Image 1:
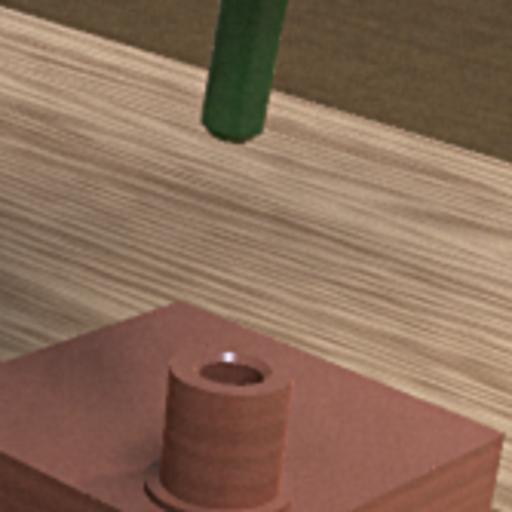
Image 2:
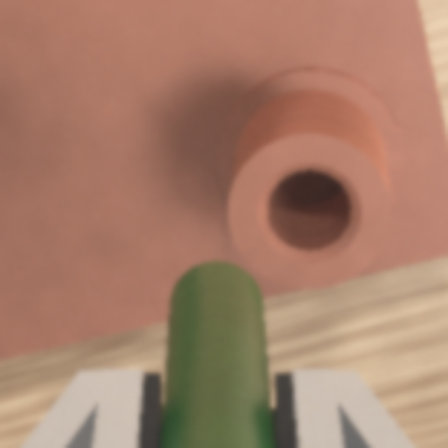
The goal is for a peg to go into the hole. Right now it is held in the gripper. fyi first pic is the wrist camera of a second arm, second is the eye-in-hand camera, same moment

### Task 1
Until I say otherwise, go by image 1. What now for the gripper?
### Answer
Tilt the peg's rear end 5° to the left, pivoting on its tip. Move the peg 3.4 mm to the right and 7.3 mm nearer to the camera. Then slide it straight in.
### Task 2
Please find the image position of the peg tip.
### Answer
(229, 136)
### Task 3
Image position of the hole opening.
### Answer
(232, 368)
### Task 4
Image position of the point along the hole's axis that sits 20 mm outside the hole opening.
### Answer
(248, 219)
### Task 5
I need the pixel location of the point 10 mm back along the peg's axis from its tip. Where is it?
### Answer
(244, 56)
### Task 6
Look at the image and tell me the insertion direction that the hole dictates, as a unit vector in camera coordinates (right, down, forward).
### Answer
[-0.08, 0.82, 0.57]
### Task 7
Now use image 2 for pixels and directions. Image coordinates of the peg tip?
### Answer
(216, 301)
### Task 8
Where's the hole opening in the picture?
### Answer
(309, 213)
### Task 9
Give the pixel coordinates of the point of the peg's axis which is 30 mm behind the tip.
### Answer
(217, 439)
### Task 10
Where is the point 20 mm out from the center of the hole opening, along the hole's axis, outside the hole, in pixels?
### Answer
(307, 287)
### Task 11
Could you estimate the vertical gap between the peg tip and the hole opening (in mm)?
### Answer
27.9 mm
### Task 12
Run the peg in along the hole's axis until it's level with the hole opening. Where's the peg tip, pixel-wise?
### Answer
(231, 196)
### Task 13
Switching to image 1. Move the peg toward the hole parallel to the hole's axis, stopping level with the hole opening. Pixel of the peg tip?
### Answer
(208, 344)
